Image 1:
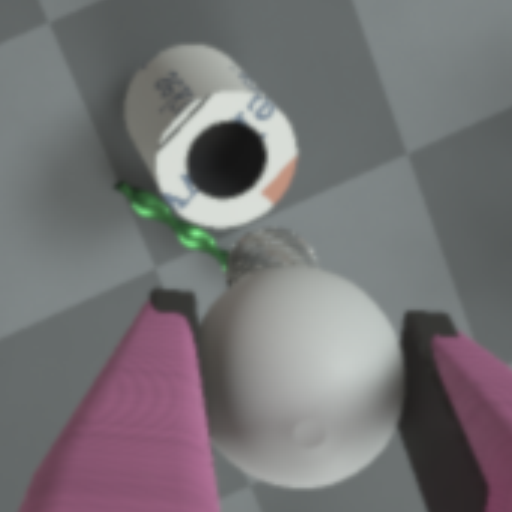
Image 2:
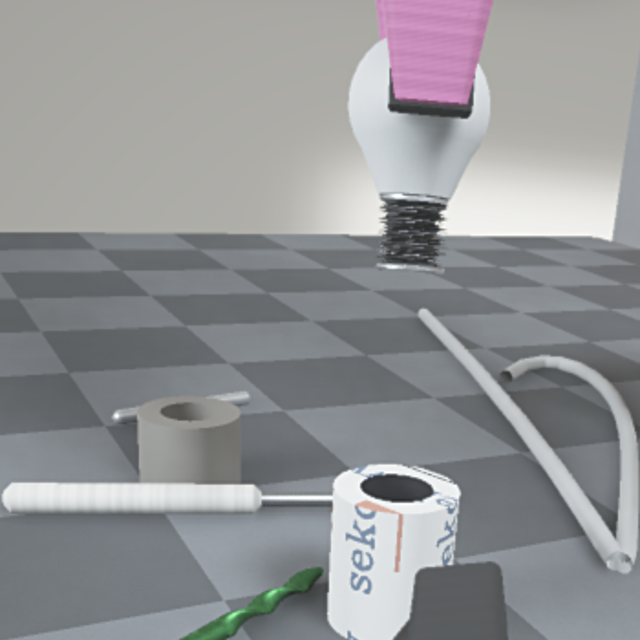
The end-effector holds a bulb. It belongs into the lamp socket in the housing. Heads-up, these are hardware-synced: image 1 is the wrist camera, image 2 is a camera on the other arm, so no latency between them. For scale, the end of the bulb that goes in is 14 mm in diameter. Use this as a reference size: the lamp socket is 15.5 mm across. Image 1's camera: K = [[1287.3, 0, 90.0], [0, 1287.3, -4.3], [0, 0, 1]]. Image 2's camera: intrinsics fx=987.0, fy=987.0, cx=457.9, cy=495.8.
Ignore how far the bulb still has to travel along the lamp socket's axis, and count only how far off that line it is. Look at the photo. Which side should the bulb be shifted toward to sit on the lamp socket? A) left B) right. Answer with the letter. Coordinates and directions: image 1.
B
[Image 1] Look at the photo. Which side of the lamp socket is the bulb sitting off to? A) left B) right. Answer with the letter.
A
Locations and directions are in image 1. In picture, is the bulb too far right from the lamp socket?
No
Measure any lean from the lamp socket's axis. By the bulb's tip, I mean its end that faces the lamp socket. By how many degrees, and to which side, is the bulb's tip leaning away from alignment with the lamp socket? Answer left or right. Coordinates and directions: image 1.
11.2 degrees, right
